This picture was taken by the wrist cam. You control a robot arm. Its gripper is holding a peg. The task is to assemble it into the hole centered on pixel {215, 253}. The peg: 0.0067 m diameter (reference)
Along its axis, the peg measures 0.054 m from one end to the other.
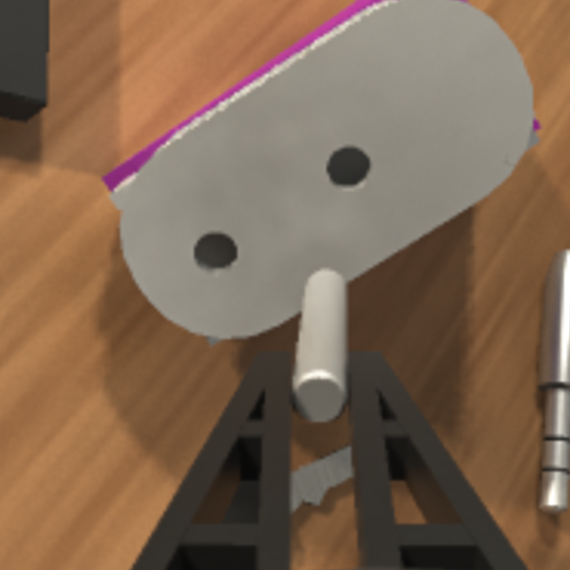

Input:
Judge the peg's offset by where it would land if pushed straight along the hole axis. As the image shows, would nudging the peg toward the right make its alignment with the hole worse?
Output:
Yes

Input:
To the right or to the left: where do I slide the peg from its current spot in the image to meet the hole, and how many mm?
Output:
To the left, 18 mm

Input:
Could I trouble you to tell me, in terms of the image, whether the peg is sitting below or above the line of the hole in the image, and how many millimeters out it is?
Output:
Below, 4 mm

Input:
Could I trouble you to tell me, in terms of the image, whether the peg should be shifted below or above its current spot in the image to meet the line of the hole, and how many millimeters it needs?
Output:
Above, 4 mm

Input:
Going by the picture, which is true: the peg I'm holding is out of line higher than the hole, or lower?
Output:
lower

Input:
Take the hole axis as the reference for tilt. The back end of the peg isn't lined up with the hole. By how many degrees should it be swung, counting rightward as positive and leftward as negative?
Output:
+3°

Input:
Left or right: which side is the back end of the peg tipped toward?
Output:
Left
